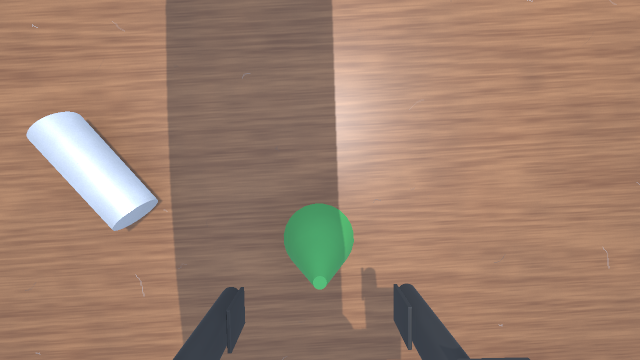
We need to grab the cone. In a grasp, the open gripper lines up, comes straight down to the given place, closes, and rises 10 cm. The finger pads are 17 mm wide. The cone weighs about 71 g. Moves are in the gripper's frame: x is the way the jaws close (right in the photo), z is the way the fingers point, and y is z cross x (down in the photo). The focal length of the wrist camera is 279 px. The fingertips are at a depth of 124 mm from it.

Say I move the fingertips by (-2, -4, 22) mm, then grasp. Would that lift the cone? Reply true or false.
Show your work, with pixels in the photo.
Open fingertips: (252, 276) and (379, 274)
Their height above the table: 79 mm
Way in: clear.
The fingers overlap it by 5 mm from their tips.
Width at the pads: 9 mm
Once gripped, the pads press on it about 15° from head-on.
Weight: about 71 g
Center of mass: (319, 247), 1 mm horizontally from the middle of where it's gripped
The pads can hold that.
Answer: true
